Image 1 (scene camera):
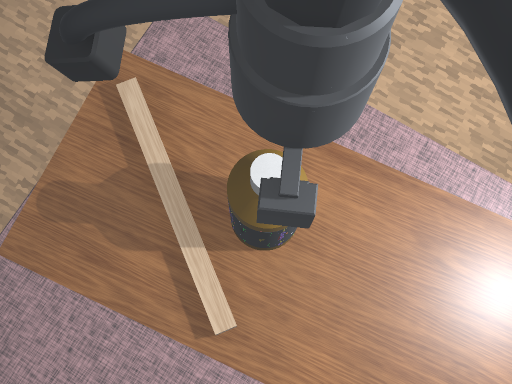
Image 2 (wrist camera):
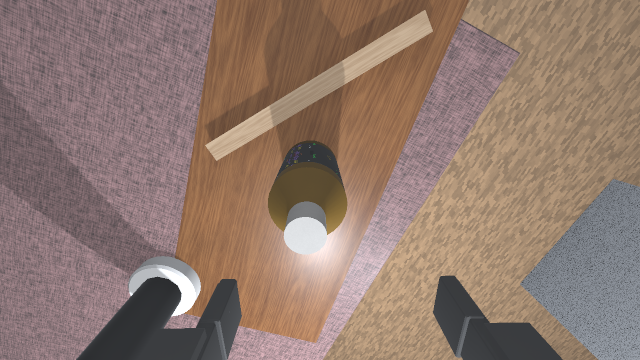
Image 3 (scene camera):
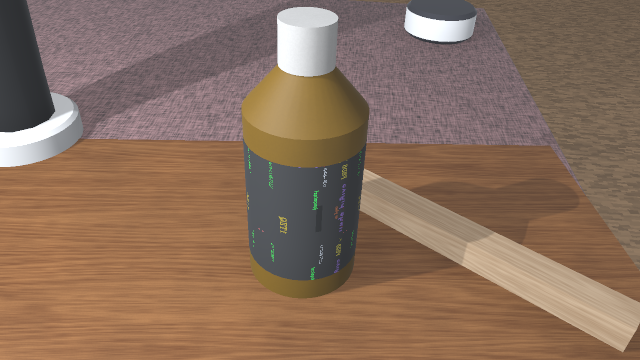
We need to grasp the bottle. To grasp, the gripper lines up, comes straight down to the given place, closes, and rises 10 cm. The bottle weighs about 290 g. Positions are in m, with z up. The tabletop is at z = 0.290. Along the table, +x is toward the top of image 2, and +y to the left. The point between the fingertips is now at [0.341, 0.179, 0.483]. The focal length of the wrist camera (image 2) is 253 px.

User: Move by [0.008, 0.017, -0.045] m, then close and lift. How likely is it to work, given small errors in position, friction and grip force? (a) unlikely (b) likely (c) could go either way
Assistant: b

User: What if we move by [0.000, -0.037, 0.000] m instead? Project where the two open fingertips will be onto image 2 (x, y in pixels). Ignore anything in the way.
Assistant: [312, 297] and [507, 294]

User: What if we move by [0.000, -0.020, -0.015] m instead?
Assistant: [281, 277] and [458, 274]

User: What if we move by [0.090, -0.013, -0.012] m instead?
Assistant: [254, 114] and [483, 112]

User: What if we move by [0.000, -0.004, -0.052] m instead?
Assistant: [265, 240] and [408, 238]

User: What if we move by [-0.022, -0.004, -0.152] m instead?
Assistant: [284, 206] and [375, 205]

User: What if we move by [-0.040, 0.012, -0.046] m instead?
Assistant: [246, 292] and [382, 290]

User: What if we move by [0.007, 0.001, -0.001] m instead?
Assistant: [237, 285] and [435, 282]

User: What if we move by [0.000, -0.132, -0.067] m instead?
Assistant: [437, 228] and [567, 226]
